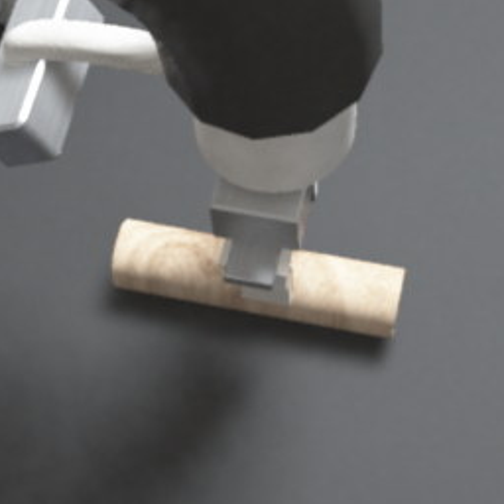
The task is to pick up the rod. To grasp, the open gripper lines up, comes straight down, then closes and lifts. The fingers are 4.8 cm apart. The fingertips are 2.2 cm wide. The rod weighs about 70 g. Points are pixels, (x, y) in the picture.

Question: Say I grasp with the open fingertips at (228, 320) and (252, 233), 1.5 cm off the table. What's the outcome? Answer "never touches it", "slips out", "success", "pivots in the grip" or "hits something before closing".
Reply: success
